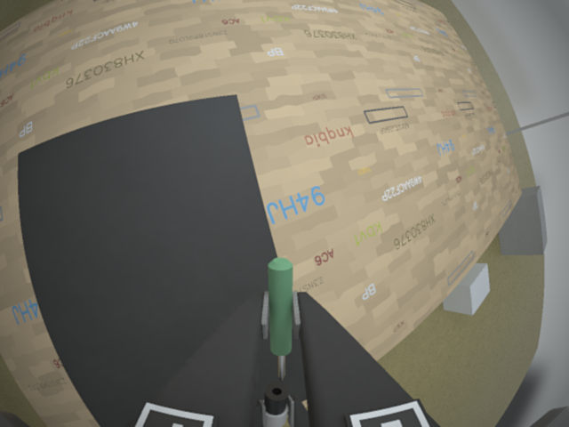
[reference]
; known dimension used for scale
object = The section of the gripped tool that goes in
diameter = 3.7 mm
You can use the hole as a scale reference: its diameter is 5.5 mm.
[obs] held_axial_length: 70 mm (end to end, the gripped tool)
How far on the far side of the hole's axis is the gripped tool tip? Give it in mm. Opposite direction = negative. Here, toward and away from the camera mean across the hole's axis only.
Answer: 0
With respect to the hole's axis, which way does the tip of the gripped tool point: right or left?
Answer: right
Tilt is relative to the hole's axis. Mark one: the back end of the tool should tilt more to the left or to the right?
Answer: right
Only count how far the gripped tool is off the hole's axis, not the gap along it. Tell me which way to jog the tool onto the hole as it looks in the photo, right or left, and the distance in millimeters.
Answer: Left, 1 millimeter
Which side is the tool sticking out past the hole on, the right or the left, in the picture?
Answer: right
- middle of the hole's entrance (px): (277, 391)
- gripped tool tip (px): (281, 380)
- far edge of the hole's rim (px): (277, 387)
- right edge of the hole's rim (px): (282, 392)
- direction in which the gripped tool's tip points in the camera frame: [-0.01, 0.98, 0.21]
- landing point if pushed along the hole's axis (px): (279, 391)
